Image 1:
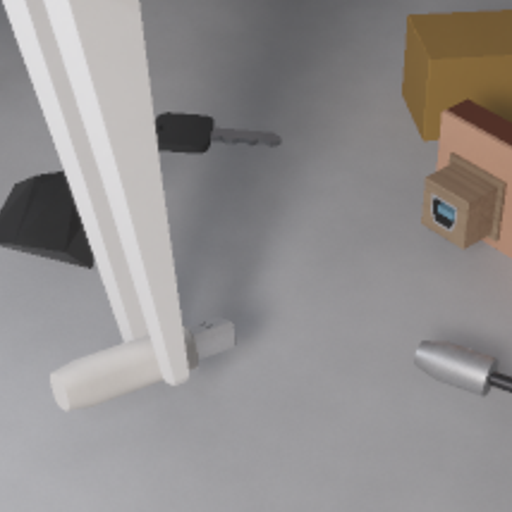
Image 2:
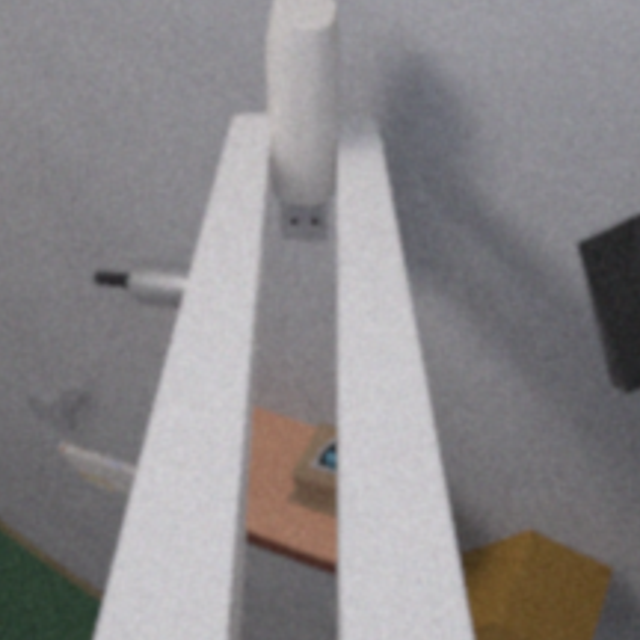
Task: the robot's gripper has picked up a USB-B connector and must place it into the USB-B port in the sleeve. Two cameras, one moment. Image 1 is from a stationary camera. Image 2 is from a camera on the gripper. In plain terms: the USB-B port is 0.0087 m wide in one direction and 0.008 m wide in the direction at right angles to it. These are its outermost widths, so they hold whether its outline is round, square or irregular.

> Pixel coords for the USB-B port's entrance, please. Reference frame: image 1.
(443, 214)

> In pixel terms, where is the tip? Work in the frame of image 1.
(227, 331)

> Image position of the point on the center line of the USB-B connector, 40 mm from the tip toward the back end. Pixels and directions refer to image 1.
(89, 381)

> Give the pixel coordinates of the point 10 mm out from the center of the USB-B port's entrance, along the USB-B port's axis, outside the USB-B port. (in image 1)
(420, 226)

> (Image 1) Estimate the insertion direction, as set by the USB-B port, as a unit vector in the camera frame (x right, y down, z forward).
[0.69, -0.43, 0.58]

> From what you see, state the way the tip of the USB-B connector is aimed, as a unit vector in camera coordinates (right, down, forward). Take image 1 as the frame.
[0.78, -0.31, 0.55]

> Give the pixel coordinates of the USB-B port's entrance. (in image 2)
(338, 457)

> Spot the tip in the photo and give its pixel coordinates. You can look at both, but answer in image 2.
(304, 226)

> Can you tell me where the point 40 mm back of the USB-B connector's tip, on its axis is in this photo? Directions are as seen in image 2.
(303, 53)

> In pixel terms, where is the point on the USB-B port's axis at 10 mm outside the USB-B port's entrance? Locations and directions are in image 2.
(335, 437)

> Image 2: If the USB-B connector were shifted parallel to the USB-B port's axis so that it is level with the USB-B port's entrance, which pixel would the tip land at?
(341, 456)

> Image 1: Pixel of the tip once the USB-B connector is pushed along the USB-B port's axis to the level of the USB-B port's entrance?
(442, 214)

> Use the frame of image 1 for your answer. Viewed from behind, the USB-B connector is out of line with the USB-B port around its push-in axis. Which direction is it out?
Counterclockwise

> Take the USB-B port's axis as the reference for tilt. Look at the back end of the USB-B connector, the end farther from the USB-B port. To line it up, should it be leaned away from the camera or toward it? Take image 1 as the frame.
Toward it

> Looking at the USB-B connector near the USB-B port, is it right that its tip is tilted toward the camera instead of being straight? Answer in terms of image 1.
Yes

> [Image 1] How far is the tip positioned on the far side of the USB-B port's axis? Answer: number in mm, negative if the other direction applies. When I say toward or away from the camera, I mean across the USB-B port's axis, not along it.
0.8

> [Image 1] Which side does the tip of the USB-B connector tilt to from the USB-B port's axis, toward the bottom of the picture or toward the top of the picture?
down

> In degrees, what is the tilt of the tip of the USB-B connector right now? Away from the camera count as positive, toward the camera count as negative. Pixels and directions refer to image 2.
+7°

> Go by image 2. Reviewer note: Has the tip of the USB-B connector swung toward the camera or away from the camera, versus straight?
The tip has swung 7° away from the camera.
